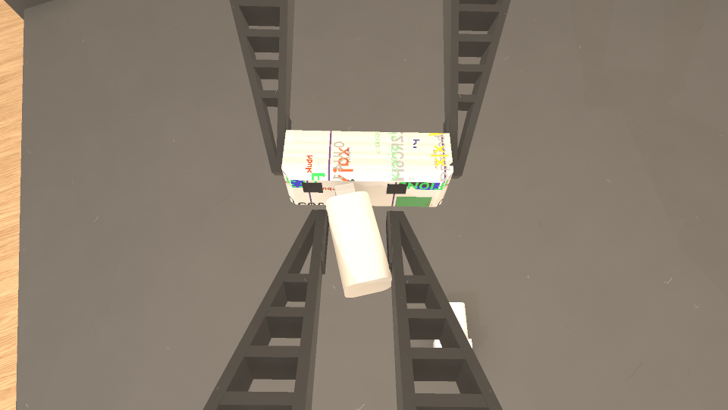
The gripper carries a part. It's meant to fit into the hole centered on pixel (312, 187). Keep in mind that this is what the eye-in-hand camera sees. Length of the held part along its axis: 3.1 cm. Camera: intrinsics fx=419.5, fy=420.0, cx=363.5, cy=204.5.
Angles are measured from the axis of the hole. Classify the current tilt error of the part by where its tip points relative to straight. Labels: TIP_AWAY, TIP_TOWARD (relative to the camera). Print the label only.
TIP_AWAY
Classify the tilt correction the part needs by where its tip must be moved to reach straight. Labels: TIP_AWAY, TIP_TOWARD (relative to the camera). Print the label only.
TIP_TOWARD
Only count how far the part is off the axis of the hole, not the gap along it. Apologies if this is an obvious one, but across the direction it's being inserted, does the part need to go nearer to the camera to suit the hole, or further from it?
further
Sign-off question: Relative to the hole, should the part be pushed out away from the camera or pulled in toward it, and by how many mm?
Out away from the camera, 1.7 mm
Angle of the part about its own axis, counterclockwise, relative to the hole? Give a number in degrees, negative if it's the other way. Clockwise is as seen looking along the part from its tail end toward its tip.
0
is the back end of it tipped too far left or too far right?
right
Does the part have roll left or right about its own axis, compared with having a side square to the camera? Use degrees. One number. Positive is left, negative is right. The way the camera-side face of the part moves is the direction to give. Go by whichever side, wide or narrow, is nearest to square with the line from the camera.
-6
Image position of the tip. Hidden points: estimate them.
(343, 189)
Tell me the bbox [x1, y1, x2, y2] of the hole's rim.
[301, 182, 323, 192]
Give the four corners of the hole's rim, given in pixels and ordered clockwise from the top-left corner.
(301, 182), (321, 182), (323, 192), (303, 192)
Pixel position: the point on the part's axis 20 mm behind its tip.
(358, 249)
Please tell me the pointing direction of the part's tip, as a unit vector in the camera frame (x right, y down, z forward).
[-0.23, -0.85, 0.48]
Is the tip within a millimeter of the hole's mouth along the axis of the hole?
yes
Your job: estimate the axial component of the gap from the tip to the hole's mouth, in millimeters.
0.9 mm
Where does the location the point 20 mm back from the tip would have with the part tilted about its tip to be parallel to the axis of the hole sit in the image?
(341, 252)
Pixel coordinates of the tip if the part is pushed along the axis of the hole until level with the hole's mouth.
(344, 186)
